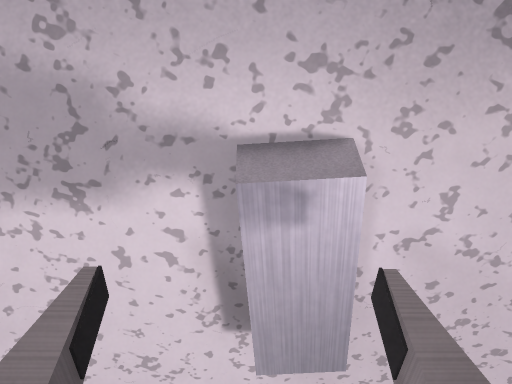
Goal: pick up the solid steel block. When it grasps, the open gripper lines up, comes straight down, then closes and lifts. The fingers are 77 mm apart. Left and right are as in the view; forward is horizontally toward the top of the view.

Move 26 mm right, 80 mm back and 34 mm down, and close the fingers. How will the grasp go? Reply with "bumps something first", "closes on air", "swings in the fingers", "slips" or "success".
swings in the fingers
